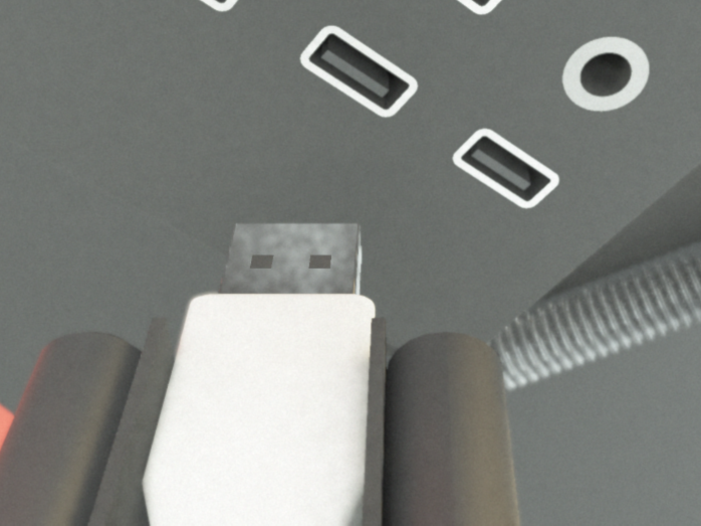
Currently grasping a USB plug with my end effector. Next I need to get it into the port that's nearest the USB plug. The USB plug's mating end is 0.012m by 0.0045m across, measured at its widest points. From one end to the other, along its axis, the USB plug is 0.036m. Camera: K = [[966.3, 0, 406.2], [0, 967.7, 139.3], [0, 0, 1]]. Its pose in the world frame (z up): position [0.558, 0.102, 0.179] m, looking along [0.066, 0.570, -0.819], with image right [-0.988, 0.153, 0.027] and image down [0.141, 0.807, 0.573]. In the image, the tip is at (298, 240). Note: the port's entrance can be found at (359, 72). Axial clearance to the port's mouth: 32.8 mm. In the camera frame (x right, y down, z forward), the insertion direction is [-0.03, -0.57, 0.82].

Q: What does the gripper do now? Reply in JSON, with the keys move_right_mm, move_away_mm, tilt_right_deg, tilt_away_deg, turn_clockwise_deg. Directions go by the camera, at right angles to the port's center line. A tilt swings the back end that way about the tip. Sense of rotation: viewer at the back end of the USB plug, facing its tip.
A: {"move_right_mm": 5.5, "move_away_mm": 0.4, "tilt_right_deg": 2, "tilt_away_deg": 1, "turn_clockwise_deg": 39}

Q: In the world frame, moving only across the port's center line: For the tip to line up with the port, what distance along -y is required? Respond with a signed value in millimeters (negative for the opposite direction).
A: -2

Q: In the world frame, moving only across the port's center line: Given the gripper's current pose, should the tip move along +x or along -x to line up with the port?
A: -x

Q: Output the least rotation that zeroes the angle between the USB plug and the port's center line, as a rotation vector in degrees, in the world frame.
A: [-2, -1, 0]

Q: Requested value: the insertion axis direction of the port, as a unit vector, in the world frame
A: [0.00, 0.00, -1.00]

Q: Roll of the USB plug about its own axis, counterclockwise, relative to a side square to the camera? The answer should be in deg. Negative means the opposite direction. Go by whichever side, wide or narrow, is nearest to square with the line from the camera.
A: 10

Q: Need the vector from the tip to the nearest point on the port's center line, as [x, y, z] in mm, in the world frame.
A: [-5.2, 1.8, 0.0]
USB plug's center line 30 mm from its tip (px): (258, 513)
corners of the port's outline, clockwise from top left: (330, 30), (411, 85), (386, 111), (306, 59)
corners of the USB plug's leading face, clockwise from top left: (234, 222), (360, 222), (361, 258), (238, 258)
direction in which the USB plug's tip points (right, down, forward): [0.00, -0.55, 0.83]
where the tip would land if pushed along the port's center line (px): (315, 66)
